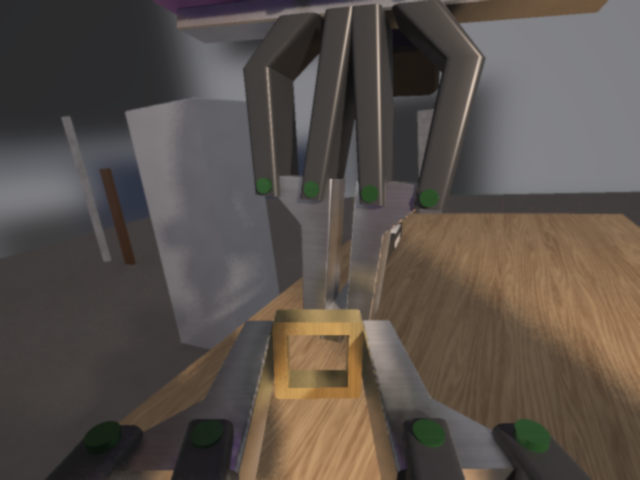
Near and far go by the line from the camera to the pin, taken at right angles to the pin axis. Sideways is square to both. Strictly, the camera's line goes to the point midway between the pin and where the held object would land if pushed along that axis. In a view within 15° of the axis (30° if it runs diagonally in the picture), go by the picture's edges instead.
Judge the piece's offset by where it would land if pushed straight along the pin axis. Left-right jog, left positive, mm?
-0.8 mm
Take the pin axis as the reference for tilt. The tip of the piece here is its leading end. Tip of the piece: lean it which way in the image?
Right
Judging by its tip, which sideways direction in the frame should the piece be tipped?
Right
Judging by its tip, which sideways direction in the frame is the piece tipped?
Left
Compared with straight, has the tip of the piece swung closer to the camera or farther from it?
farther
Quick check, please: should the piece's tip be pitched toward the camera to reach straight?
Yes
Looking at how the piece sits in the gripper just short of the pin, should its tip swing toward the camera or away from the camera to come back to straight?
Its tip should swing 10° toward the camera.
